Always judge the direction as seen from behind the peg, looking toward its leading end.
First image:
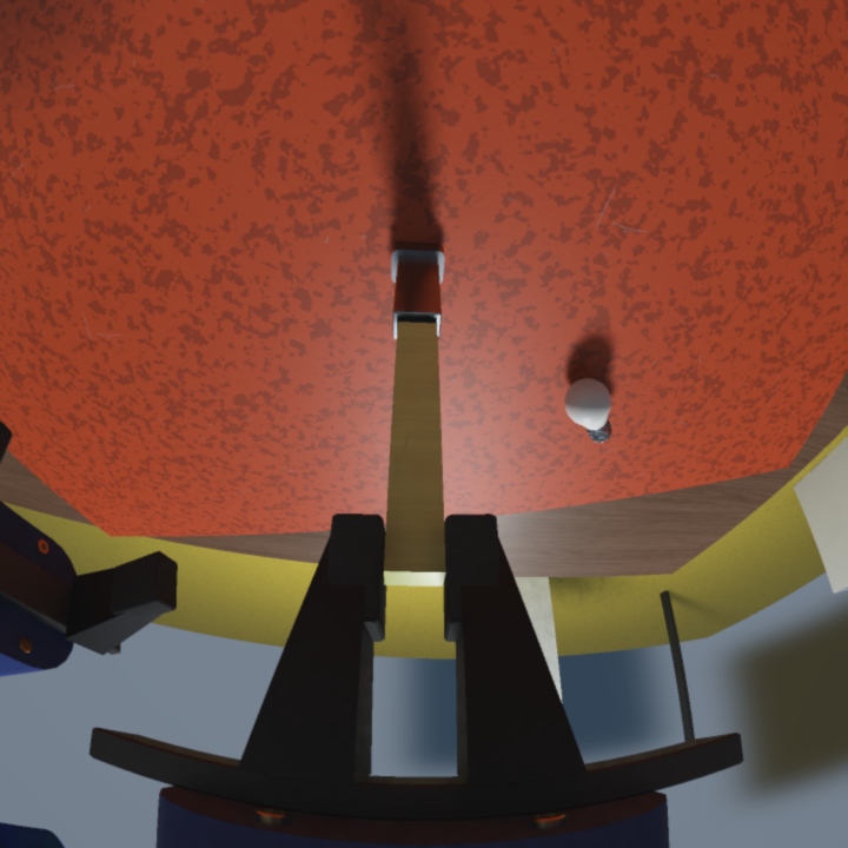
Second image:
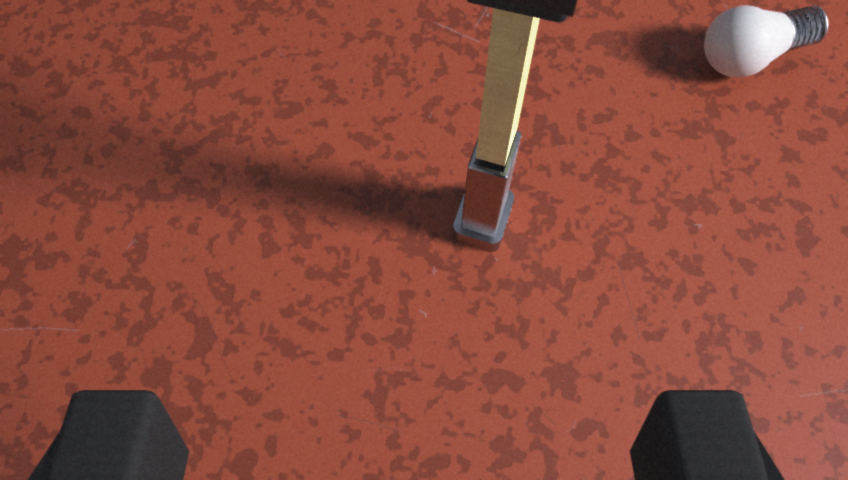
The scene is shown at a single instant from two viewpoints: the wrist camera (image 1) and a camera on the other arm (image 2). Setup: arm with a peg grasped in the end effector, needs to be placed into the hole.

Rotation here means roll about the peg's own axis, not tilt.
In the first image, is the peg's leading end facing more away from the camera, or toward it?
Away
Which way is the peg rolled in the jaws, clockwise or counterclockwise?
Clockwise
